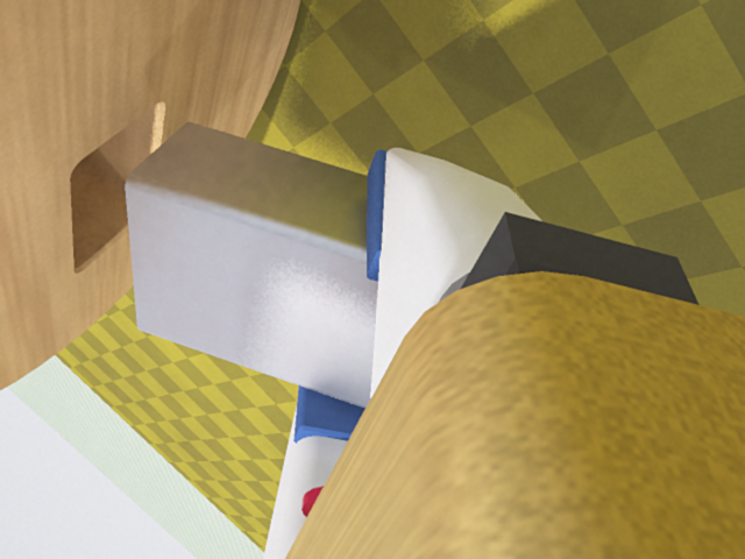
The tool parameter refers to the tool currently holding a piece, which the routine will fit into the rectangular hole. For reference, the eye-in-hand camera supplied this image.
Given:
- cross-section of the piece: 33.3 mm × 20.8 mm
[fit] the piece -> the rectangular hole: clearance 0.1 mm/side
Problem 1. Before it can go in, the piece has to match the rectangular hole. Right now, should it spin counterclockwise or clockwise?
counterclockwise
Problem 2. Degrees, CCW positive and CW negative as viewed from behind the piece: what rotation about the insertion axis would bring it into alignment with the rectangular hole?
12°
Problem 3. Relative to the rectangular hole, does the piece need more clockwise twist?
No.
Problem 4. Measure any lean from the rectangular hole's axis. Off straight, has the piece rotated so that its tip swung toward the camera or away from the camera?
Away from the camera
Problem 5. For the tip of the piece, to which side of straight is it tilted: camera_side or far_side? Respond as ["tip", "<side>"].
["tip", "far_side"]
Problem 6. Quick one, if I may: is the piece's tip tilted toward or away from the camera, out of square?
Away
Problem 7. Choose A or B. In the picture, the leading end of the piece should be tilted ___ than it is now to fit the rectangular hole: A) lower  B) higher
B
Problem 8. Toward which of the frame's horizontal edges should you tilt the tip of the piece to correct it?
Toward the top edge
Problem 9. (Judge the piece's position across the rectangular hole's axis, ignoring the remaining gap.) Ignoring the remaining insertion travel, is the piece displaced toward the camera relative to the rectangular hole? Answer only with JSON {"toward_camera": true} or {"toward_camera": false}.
{"toward_camera": true}
